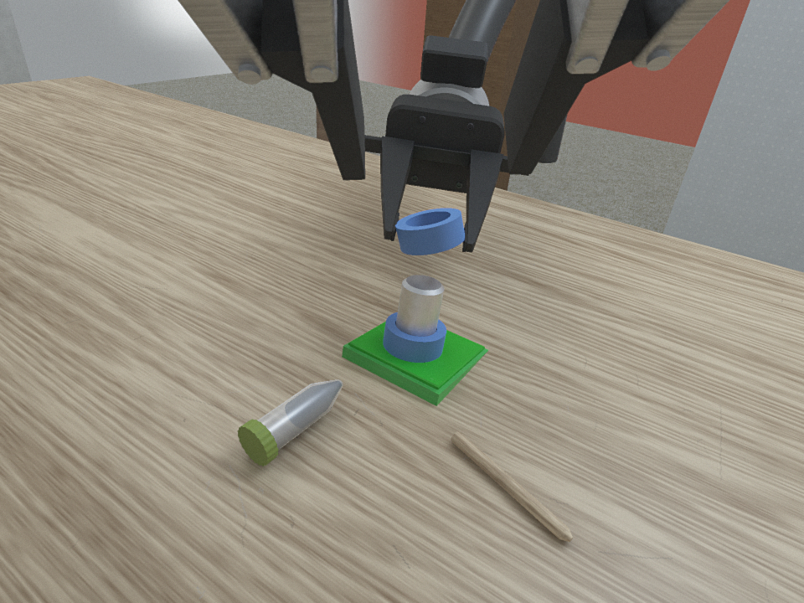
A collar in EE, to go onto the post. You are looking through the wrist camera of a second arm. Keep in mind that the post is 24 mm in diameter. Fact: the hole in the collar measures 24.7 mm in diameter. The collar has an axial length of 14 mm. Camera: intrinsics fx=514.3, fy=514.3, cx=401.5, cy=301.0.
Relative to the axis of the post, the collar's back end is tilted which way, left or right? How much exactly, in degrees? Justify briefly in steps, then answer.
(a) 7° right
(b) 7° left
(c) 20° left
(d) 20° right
Leading end at (432, 243)
10 mm back along its center line: (429, 225)
If it were straight, that would be at (435, 225)
The difference has a component of 6.3 px left
At about 1.85 px/mm, that's 6.3 / 1.85 = 3.4 mm
Its back end leans asin(3.4 / 10) = 20° that way, so its leading end points right
Answer: c
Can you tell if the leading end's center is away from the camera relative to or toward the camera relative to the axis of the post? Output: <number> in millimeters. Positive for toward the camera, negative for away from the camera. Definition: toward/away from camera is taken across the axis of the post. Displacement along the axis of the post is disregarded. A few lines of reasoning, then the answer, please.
Leading end at (432, 243), post at (423, 282)
Gap along the axis ≈ 22.3 mm
Pushed straight on, it lands at (426, 280)
Its miss has a component of 2.7 px away from the camera
Scale that way ≈ 0.72 px/mm
Offset = 2.7 / 0.72 = 3.8 mm
Answer: -3.8
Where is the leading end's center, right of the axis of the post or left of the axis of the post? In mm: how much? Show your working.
Leading end at (432, 243), post at (423, 282)
Gap along the axis ≈ 22.3 mm
Pushed straight on, it lands at (426, 280)
Its miss has a component of 2.0 px right
Scale that way ≈ 1.78 px/mm
Offset = 2.0 / 1.78 = 1.1 mm
Answer: right, 1.1 mm
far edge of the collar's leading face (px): (434, 233)
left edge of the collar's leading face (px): (400, 248)
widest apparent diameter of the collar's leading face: 66 px
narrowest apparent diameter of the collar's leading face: 20 px
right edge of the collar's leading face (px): (465, 237)
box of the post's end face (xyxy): [406, 274, 441, 290]
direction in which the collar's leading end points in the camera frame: [0.21, 0.89, 0.40]
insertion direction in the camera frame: [-0.14, 0.88, 0.44]
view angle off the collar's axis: 72°
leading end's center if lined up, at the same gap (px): (430, 245)
